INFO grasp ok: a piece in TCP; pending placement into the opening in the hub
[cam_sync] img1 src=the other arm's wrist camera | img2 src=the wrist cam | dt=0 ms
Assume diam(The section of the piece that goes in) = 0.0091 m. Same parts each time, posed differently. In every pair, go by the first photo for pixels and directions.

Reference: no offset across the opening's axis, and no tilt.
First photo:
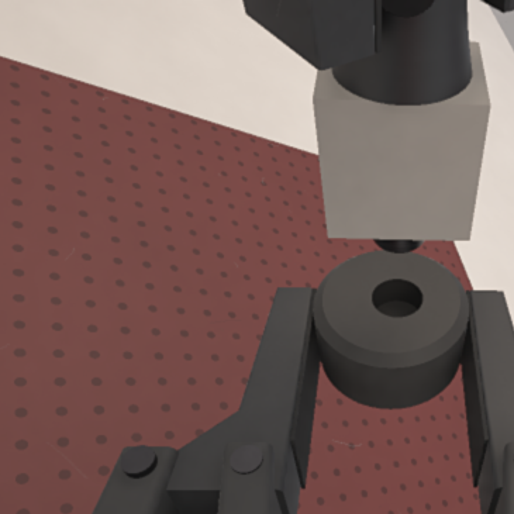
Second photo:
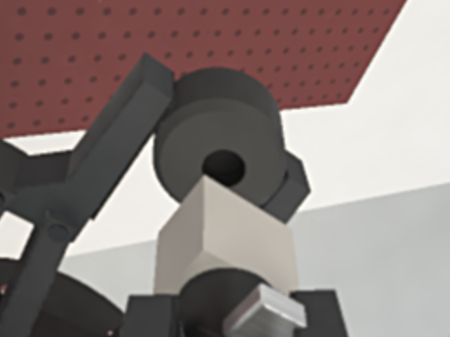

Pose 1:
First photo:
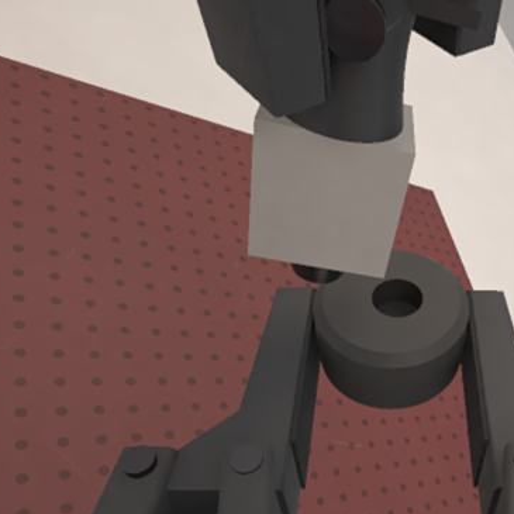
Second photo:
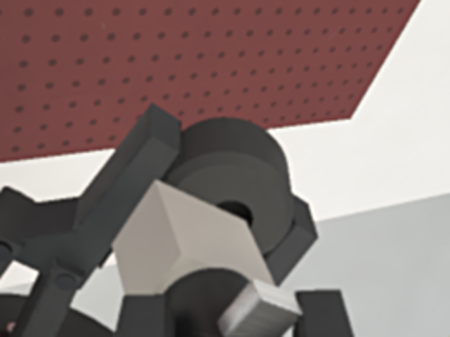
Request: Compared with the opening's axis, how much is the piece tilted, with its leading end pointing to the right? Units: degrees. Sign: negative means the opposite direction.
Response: -12.3
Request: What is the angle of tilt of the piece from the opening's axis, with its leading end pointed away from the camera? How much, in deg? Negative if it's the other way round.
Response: -7.0

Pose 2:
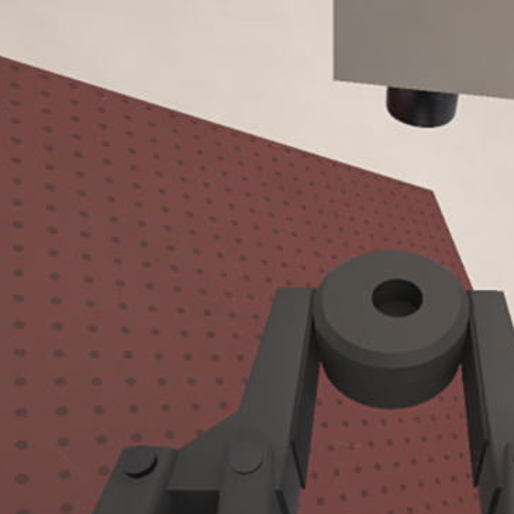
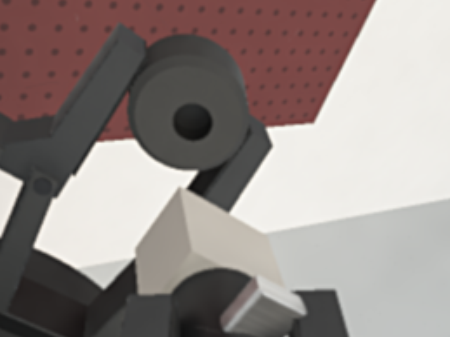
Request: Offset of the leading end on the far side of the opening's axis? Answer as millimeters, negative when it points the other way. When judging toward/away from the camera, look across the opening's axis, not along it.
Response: -2.9
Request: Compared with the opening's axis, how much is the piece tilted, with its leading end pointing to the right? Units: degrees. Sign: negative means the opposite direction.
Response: -3.7
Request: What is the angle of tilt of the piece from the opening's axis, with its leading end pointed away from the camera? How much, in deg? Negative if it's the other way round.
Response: -3.6
